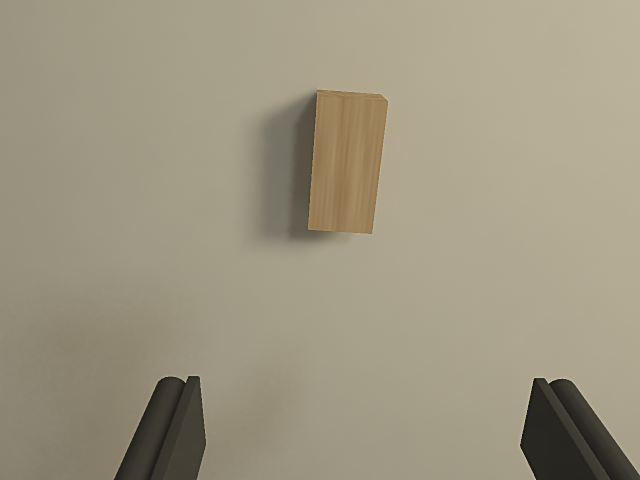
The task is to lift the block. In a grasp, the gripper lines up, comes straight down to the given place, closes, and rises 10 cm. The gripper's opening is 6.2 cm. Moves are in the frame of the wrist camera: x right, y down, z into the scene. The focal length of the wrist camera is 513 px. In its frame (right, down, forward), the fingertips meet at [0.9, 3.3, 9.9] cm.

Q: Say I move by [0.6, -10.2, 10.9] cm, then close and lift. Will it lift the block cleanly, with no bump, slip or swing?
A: No.

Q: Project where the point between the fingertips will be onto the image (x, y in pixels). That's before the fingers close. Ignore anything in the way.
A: [356, 70]

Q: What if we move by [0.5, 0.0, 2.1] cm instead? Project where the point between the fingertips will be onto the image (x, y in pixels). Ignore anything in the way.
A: [380, 380]

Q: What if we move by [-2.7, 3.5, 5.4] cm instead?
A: [259, 468]
